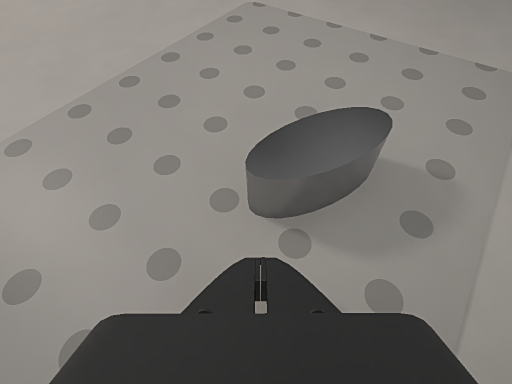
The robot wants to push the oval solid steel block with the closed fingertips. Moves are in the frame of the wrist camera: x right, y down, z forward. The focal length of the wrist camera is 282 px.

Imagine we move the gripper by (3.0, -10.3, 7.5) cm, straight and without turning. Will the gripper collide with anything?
Yes.

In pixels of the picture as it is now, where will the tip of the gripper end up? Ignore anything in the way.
(297, 108)

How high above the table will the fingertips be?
1.3 cm

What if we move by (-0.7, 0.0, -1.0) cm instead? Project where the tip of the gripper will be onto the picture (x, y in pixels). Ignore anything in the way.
(245, 272)

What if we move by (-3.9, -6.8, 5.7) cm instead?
(204, 149)
